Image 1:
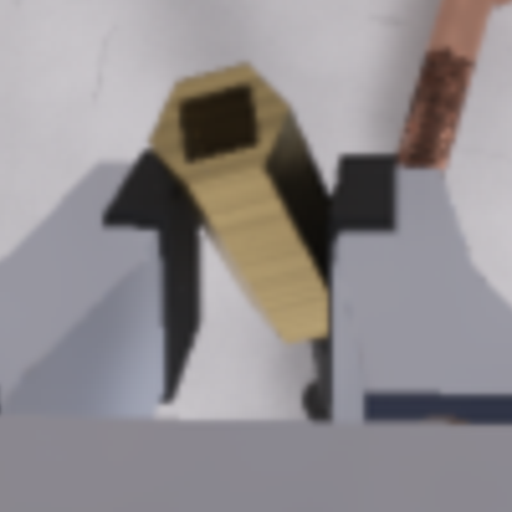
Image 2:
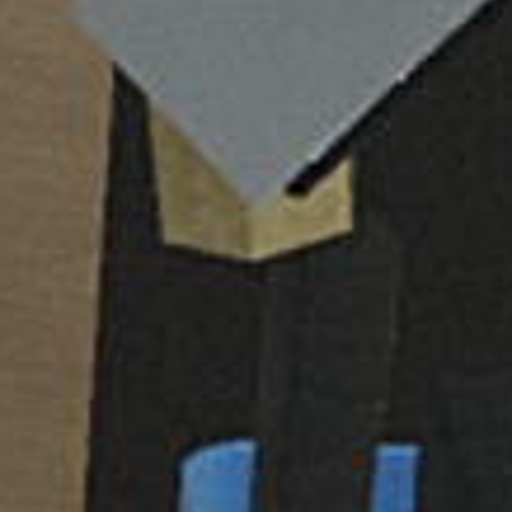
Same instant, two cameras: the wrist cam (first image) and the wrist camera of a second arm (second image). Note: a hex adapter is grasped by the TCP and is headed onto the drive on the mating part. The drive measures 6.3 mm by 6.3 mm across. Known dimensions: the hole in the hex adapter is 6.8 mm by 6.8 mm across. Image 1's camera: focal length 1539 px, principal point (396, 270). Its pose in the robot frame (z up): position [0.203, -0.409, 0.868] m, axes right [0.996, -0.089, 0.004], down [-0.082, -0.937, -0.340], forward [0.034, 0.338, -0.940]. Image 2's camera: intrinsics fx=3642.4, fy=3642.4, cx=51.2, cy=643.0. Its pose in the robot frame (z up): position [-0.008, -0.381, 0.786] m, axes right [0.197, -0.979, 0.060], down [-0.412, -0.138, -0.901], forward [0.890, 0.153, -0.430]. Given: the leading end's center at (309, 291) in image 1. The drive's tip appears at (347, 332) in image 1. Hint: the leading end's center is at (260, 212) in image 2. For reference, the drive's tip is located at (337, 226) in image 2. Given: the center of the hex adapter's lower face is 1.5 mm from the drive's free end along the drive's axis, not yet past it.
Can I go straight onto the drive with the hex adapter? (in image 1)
No. Tilt the hex adapter's upper end 10 degrees right and 9 degrees towards the camera, pivoting on its leading end. Twist it 19 degrees counterclockwise, as seen from its upper end. Shift the hex adapter 3 mm right and 4 mm towards the camera. Then push it straight on.
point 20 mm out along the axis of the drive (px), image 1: (341, 267)
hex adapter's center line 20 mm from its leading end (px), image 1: (258, 197)
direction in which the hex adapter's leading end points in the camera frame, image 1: [0.19, 0.45, 0.87]
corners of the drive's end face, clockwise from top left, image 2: (272, 210), (371, 208), (403, 242), (302, 245)
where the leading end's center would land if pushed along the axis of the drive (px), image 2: (258, 236)
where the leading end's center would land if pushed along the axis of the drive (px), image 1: (310, 296)

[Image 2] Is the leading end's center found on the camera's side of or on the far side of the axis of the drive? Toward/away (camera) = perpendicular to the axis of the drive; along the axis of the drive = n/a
camera's side

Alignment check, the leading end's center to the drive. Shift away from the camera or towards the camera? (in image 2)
away
